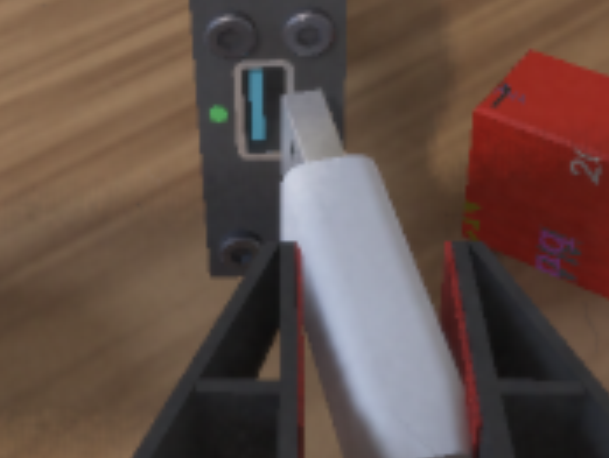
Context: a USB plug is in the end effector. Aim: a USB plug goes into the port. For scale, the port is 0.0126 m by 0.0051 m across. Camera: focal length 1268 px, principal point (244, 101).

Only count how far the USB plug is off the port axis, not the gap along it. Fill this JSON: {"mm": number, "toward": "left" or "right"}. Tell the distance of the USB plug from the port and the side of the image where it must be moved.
{"mm": 3.9, "toward": "left"}

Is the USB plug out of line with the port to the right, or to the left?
right

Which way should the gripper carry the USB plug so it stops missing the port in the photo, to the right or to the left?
It should carry it to the left.

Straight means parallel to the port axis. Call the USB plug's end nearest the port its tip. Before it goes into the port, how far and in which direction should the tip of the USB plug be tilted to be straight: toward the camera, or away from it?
5° away from the camera

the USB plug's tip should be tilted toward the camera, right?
no

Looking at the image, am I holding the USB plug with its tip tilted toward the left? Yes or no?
Yes

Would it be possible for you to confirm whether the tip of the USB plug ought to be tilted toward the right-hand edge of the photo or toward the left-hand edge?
It ought to be tilted toward the right-hand edge.

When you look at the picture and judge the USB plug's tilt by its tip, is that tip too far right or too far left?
The tip is too far left.
